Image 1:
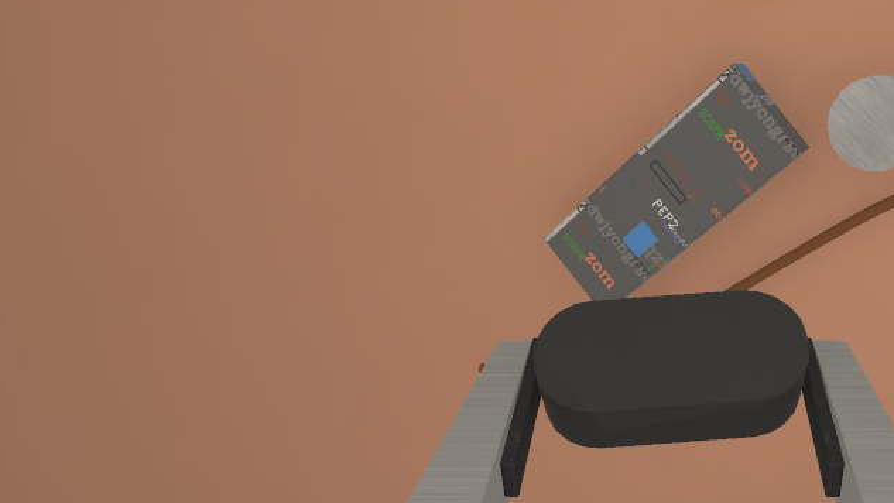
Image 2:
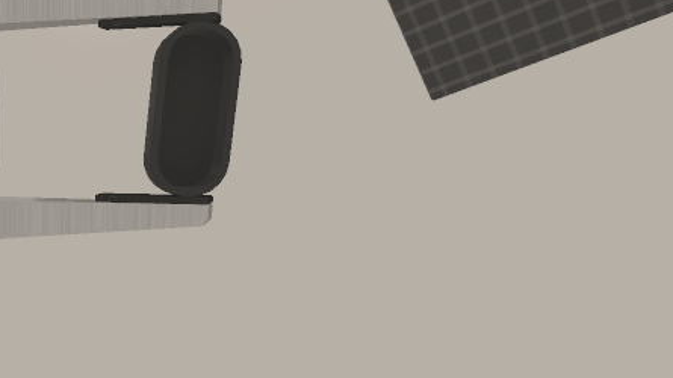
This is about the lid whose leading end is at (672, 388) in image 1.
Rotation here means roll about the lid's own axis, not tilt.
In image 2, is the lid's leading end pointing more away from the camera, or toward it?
Toward

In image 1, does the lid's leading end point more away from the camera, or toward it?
Away

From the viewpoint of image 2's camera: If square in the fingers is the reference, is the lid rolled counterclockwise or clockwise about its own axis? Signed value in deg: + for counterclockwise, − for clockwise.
-4

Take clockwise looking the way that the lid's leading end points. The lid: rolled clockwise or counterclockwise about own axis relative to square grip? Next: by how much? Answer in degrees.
Counterclockwise, 4°

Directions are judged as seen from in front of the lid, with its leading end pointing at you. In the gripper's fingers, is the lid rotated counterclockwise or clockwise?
Clockwise
